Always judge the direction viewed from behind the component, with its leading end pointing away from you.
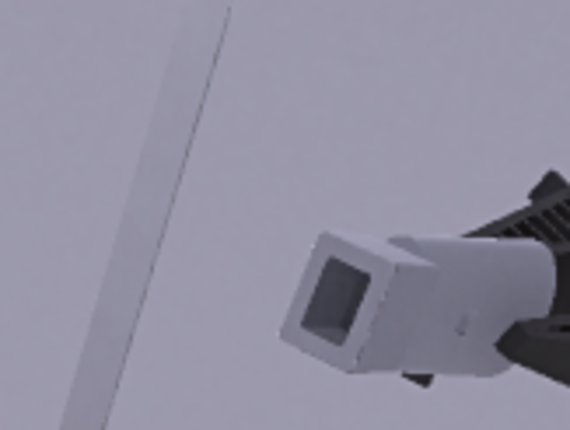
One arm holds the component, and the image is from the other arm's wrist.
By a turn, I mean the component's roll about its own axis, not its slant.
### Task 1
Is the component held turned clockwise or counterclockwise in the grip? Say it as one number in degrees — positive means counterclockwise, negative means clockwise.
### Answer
-19
